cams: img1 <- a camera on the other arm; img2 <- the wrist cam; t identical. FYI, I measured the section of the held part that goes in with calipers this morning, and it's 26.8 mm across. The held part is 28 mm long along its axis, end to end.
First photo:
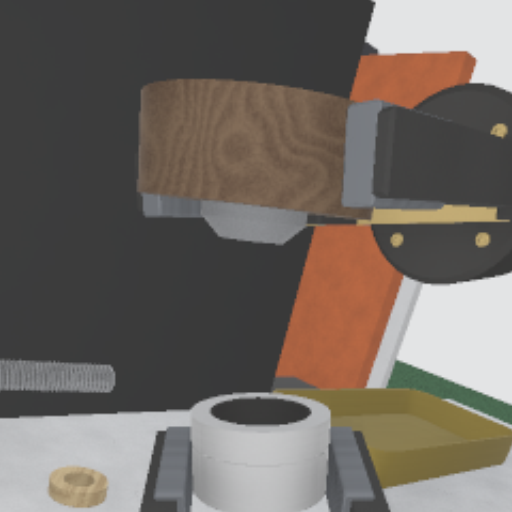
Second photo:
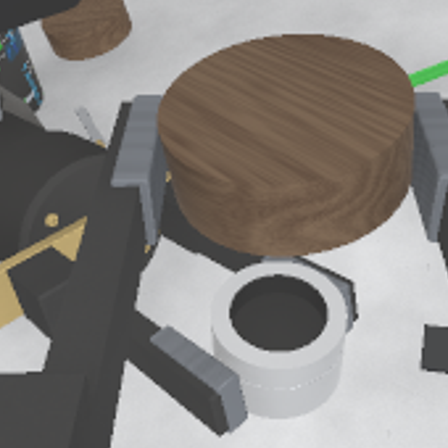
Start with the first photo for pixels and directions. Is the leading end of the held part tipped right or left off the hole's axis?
left

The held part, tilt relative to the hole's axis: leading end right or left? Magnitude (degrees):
left, 6 degrees

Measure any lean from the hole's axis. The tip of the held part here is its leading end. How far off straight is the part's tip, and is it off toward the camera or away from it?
2°, away from the camera
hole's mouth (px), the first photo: [260, 410]
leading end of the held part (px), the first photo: [251, 239]
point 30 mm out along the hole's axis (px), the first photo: [262, 300]
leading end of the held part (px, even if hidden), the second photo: [294, 191]
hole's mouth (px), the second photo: [278, 311]
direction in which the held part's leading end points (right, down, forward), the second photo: [0.11, 0.76, 0.63]
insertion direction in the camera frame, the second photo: [0.00, 0.80, 0.60]
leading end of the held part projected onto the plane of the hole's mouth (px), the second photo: [290, 308]
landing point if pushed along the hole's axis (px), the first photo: [249, 408]

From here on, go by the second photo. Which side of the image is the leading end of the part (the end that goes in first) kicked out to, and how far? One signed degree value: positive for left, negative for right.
-6°
